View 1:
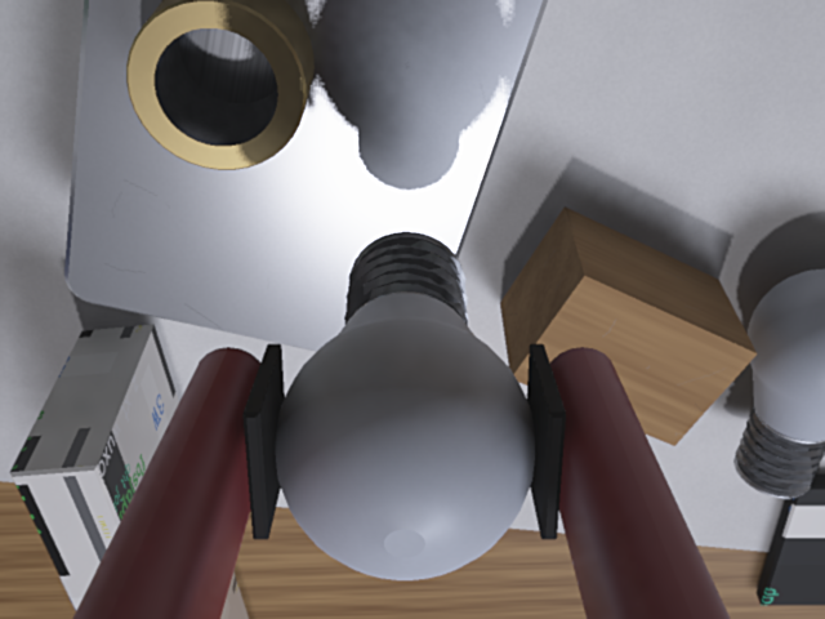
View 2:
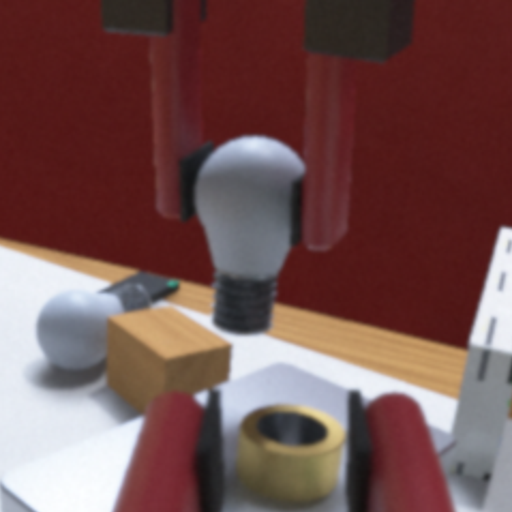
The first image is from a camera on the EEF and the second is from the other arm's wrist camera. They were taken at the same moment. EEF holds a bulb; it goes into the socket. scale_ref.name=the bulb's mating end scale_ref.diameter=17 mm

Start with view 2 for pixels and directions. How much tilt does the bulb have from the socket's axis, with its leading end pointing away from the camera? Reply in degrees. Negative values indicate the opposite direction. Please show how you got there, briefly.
If it were straight, the bulb would be seen about 68° from end-on
It's seen about 68° from end-on
Its back end leans 68 - 68 = 0°
Final answer: 0
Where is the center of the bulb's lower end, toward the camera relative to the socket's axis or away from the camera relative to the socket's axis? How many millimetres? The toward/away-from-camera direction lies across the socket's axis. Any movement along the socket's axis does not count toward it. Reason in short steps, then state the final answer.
View 2: leading end at (241, 325), socket at (292, 428)
View 1: leading end at (407, 278), socket at (216, 89)
Let g be the gap along the axis, d the offset away from view 2's camera, and s the offset to the right in view 2
s ≈ -15.6 mm
In view 2 it looks 25.4 mm out along the axis: 0.88 g + 0.48 d + 0.02 s = 25.4
In view 1 it looks 35.4 mm across the axis (right is positive): 0.8 d - 0.6 s = 35.4
Solving: g = 11.5 mm, d = 32.6 mm
Final answer: away, 32.6 mm
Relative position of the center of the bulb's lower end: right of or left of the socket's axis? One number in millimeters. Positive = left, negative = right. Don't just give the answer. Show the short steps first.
Leading end at (241, 325), socket at (292, 428)
Gap along the axis ≈ 11.5 mm
Pushed straight in, it lands at (237, 364)
Its miss has a component of 61.2 px left
Scale that way ≈ 3.93 px/mm
Offset = 61.2 / 3.93 = 15.6 mm
Final answer: 15.6
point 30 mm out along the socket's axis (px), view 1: (170, 184)
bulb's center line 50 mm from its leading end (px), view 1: (404, 542)
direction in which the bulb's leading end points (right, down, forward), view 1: [0.00, -0.56, 0.83]
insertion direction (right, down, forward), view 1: [0.00, -0.56, 0.83]
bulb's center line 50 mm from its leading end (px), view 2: (259, 139)
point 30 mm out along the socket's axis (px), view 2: (307, 310)
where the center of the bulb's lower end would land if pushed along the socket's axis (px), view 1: (407, 239)
